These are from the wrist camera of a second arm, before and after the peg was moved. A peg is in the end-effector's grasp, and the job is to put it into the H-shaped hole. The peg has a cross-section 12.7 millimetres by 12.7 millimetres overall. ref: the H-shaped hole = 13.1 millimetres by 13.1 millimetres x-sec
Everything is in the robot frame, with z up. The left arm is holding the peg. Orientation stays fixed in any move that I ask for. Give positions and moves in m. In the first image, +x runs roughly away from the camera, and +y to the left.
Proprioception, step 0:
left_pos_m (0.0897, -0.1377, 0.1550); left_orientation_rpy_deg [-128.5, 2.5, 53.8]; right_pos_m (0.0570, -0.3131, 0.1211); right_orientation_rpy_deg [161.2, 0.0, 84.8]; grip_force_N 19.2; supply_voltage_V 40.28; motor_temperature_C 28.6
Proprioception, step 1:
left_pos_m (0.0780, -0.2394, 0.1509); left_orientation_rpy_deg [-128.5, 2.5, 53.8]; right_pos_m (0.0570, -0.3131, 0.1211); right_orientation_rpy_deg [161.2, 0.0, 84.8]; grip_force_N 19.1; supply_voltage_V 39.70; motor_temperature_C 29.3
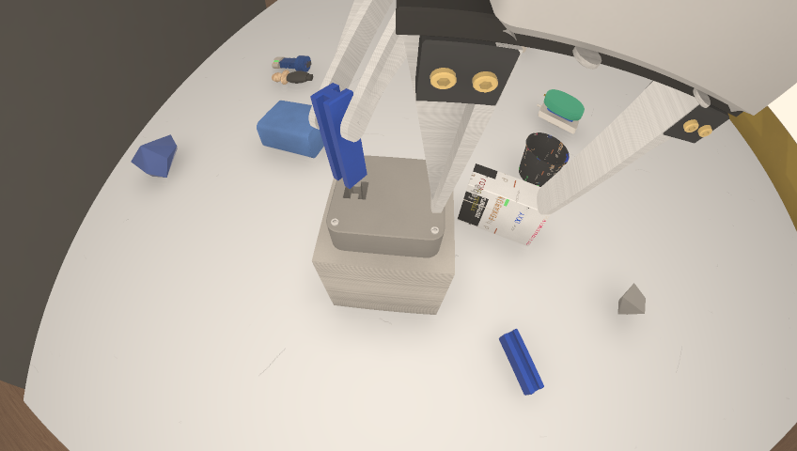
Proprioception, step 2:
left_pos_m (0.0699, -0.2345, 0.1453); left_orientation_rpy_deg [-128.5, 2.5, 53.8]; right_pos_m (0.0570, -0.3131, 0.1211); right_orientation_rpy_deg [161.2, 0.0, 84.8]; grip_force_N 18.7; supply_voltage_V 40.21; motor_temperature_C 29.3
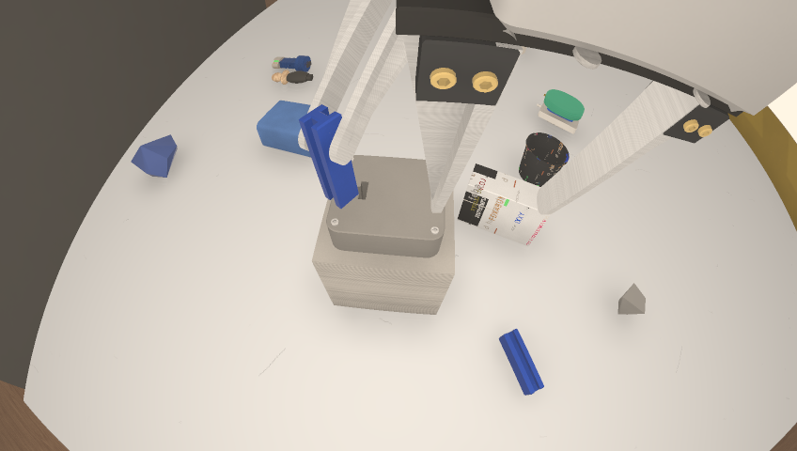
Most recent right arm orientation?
[161.2, 0.0, 84.8]
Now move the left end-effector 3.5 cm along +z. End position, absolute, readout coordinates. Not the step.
(0.0699, -0.2345, 0.1803)
